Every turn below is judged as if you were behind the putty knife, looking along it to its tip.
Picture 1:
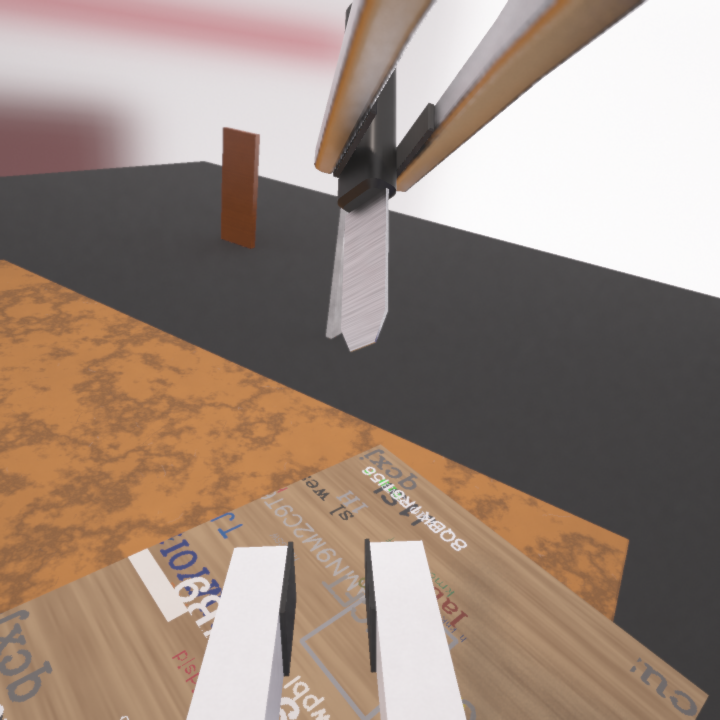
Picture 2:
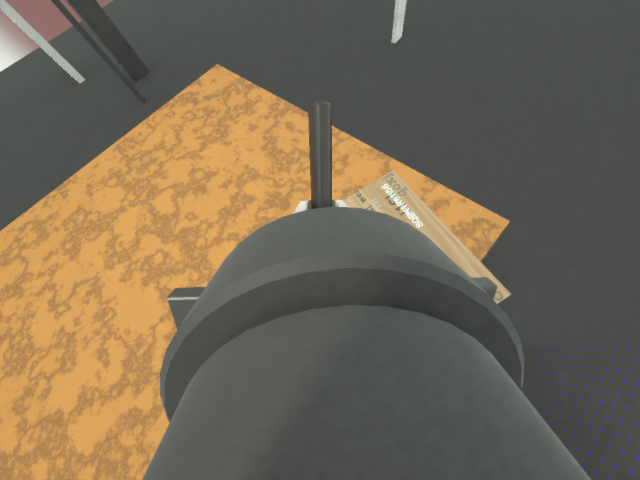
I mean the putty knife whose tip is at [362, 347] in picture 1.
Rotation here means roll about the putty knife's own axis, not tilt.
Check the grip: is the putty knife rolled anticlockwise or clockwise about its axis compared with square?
anticlockwise
